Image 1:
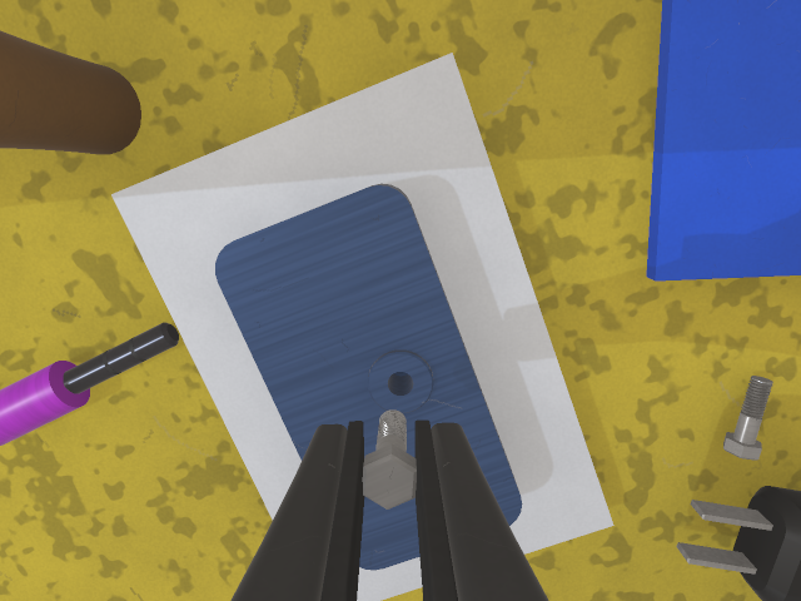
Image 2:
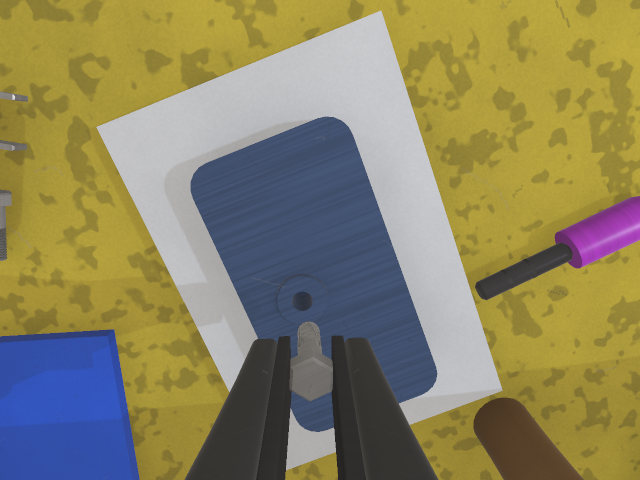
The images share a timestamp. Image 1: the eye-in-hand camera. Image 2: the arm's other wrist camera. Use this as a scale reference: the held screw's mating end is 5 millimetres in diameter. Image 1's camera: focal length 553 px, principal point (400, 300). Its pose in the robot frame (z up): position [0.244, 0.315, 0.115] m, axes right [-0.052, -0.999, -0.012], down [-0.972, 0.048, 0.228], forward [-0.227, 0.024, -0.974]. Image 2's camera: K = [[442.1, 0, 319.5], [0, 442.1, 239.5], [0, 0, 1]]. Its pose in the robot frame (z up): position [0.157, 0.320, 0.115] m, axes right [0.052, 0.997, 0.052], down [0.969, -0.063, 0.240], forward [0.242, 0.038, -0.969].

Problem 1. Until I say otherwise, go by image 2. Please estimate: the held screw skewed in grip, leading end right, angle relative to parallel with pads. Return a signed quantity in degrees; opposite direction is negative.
-2
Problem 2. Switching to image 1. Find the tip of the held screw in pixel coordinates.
(392, 421)
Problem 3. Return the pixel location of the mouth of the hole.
(400, 383)
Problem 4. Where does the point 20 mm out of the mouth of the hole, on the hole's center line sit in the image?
(399, 426)
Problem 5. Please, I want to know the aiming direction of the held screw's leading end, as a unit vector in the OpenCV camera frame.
[0.01, -0.23, 0.97]
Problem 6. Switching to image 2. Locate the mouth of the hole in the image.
(302, 301)
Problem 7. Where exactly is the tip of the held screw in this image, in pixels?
(308, 331)
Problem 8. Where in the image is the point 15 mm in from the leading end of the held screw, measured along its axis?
(310, 365)
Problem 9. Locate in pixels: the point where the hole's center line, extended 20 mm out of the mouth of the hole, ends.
(303, 335)
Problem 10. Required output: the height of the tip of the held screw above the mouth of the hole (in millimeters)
18.0
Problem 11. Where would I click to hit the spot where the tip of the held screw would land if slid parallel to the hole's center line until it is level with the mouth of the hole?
(306, 301)
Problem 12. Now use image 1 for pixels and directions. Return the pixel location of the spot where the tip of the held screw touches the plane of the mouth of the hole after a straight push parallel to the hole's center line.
(395, 384)
